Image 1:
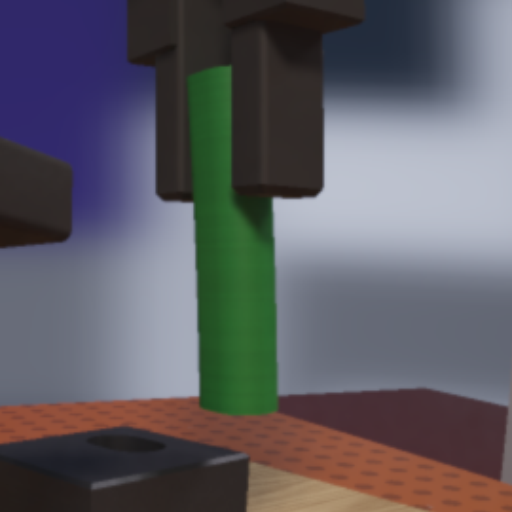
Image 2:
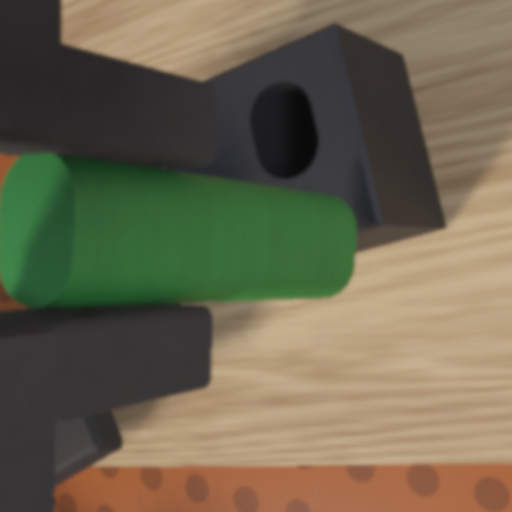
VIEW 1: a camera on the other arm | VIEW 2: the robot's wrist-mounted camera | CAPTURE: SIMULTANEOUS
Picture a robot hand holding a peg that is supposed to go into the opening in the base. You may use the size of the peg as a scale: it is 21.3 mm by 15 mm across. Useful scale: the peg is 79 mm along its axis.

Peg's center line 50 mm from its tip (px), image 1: (232, 194)
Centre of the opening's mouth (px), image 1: (125, 443)
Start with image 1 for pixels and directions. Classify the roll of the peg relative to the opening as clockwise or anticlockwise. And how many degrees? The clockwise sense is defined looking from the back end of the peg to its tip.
Clockwise, 16°
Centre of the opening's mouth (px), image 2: (283, 130)
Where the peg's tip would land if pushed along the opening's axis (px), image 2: (348, 246)
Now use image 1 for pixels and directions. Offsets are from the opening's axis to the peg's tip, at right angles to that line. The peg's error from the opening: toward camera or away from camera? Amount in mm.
Toward camera, 13.8 mm.
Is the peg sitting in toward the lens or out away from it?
in
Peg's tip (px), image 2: (322, 246)
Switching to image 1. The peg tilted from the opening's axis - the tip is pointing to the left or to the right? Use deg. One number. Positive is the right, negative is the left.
3
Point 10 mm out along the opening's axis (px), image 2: (261, 125)
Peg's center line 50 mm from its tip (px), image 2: (168, 237)
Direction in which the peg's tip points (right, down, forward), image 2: [0.62, 0.03, 0.79]
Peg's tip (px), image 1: (237, 408)
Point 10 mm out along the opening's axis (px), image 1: (126, 404)
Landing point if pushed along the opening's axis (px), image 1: (235, 459)
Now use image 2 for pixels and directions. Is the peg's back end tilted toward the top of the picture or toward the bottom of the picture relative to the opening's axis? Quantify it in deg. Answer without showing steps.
Up, 1°
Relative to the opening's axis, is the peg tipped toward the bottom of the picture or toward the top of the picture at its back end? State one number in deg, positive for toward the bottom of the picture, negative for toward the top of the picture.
-1
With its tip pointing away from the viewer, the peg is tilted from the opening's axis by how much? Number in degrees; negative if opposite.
-3
